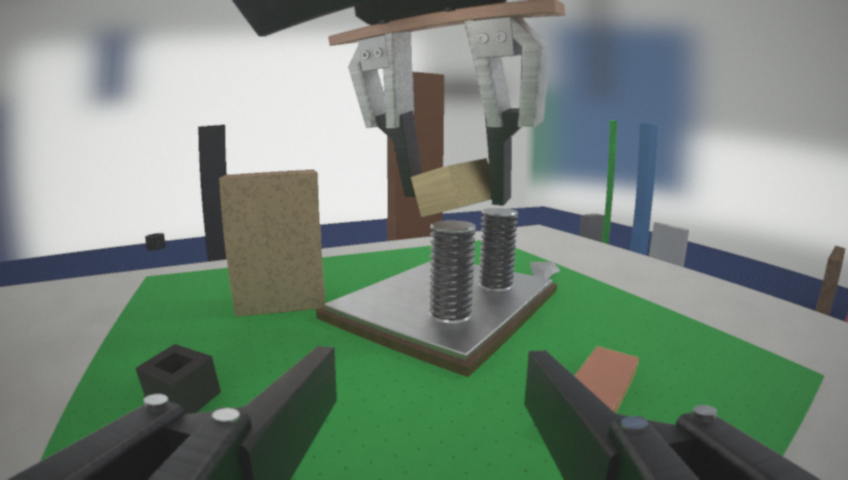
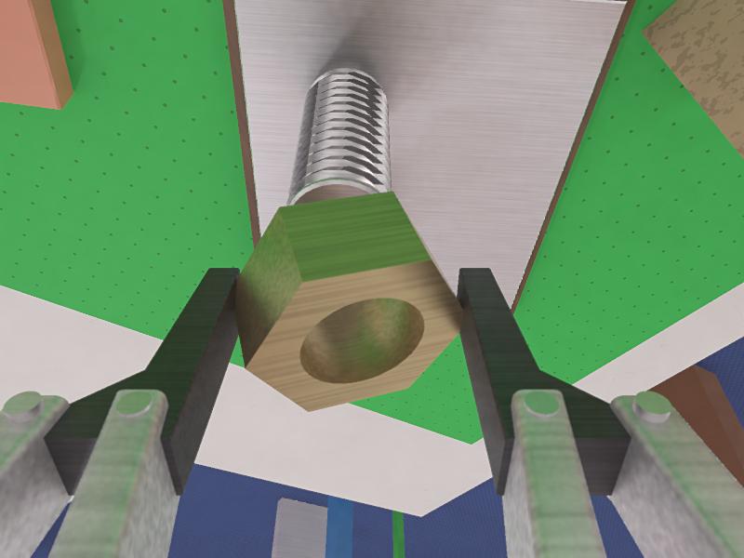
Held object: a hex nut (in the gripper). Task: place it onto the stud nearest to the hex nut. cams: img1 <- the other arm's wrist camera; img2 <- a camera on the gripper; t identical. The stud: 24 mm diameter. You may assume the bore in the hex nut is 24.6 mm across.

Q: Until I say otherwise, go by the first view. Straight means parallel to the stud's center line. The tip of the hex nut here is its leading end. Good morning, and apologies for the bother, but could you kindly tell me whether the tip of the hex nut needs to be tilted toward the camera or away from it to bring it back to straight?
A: Away
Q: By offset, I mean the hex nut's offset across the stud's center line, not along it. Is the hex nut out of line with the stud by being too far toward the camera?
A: No
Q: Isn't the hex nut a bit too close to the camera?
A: No
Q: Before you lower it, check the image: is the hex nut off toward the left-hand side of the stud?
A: No
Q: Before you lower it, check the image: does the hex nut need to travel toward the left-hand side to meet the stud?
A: Yes
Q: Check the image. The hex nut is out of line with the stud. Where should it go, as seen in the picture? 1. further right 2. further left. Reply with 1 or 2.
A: 2
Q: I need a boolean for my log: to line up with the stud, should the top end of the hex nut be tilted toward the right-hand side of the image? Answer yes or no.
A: yes
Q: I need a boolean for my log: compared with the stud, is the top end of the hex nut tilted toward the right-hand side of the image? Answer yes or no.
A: no
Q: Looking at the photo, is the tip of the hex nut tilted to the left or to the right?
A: To the right.
